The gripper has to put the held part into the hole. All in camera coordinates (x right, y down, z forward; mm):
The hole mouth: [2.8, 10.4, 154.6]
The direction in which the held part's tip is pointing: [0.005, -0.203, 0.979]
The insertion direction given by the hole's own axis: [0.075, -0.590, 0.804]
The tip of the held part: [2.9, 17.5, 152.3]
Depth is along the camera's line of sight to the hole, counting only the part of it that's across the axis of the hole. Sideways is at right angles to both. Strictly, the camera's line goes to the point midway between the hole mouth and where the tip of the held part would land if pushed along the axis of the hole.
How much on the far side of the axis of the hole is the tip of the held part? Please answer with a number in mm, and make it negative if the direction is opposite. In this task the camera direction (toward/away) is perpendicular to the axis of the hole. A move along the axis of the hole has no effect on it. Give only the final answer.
4.4
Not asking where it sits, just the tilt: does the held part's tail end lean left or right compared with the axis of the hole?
right
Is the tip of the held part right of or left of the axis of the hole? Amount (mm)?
right, 0.9 mm
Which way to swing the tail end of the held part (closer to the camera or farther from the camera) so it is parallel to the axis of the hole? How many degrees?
farther, 25 deg
